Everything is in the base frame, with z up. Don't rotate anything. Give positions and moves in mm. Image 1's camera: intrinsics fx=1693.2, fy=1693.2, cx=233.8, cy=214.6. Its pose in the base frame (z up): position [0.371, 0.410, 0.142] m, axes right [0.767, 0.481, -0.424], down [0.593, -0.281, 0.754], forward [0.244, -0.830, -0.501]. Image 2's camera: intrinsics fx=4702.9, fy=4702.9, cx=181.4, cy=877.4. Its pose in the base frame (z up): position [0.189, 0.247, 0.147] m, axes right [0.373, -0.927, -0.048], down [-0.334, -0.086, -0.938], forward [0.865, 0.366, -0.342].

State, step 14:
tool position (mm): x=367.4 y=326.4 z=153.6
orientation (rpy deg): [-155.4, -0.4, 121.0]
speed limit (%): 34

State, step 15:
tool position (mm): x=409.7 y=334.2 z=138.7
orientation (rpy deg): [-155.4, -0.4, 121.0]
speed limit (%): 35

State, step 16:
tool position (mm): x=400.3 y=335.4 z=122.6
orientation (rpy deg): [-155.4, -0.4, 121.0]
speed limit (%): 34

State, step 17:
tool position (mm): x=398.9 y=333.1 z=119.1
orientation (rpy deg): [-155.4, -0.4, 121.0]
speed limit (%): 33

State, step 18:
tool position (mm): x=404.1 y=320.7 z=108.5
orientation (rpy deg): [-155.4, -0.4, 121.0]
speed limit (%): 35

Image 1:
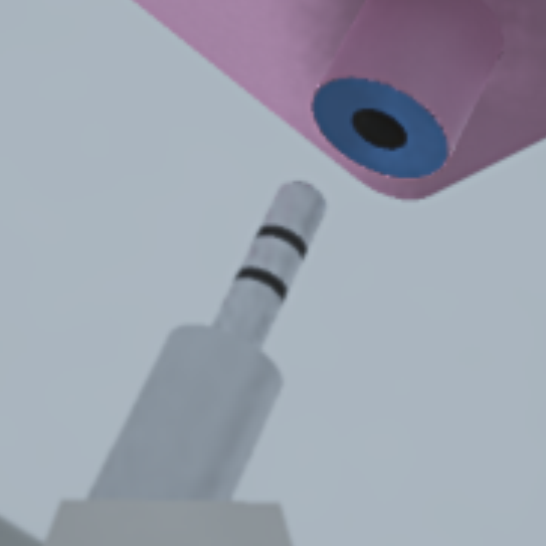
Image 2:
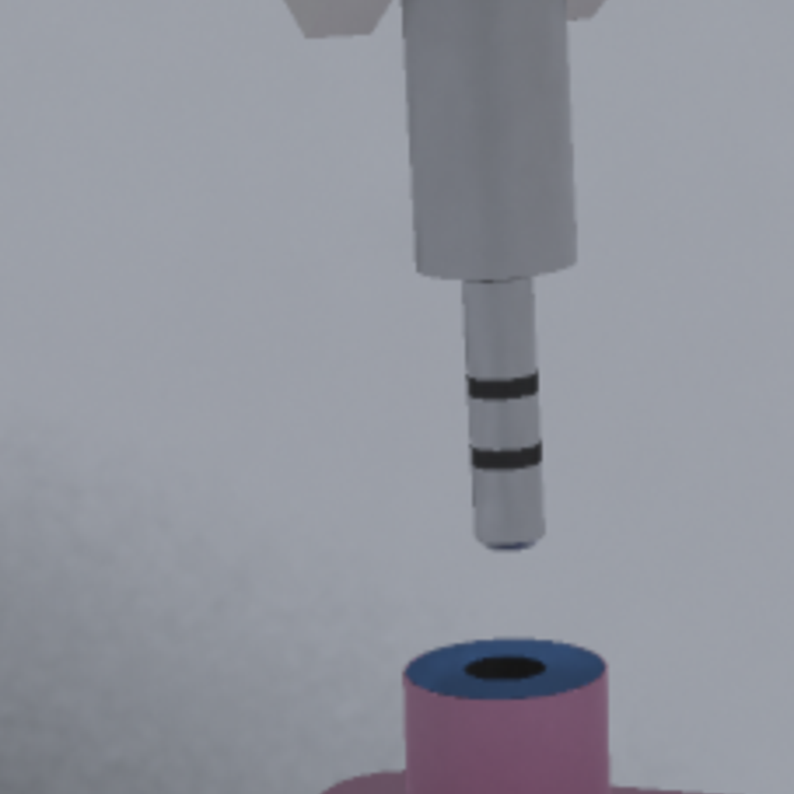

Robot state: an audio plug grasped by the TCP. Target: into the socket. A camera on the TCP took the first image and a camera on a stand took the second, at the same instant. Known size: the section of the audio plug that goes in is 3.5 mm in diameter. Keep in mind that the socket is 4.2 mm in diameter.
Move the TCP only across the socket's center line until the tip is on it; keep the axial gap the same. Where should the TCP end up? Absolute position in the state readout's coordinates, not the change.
x=406.2 y=321.9 z=108.5

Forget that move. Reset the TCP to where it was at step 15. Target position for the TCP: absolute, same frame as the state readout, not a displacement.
x=409.7 y=334.2 z=138.7

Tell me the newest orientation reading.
[-155.4, -0.4, 121.0]
